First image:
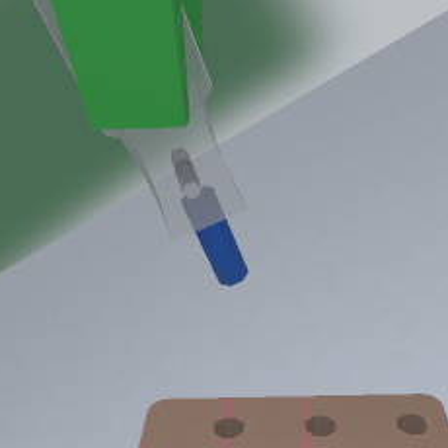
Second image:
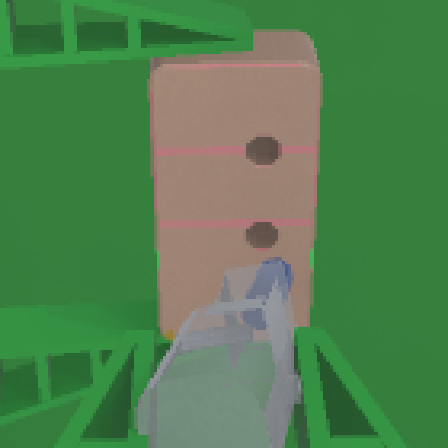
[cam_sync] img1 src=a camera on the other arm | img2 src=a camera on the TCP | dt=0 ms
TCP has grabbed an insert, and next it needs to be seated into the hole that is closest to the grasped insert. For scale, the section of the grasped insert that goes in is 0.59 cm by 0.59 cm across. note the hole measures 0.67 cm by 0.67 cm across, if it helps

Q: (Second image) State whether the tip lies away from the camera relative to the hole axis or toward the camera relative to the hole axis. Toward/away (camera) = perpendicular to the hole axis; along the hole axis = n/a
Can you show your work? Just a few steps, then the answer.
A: The second image: tip at (275, 274), hole at (263, 151)
The first image: tip at (233, 275), hole at (228, 426)
Let g be the gap along the axis, d the offset away from the second image's camera, and s the offset to the right in the second image
s ≈ -0.4 mm
In the second image it looks 21.3 mm out along the axis: 0.48 g + 0.87 d = 21.3
In the first image it looks 28.2 mm out along the axis: 0.75 g + 0.66 s = 28.2
Solving: g = 38.0 mm, d = 3.5 mm
So: Away

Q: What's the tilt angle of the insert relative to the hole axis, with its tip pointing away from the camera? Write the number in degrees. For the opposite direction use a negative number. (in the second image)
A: +17

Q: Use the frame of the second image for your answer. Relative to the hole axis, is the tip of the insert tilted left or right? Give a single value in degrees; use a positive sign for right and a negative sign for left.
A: +10
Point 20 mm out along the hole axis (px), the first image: (222, 353)
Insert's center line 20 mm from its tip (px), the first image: (193, 186)
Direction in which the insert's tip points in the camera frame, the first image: [0.28, 0.63, 0.73]
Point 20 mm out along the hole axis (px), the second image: (269, 203)
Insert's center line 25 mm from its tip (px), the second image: (252, 330)
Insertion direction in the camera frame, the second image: [0.01, -0.51, 0.86]
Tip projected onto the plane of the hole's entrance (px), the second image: (263, 165)
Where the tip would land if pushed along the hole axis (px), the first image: (243, 426)
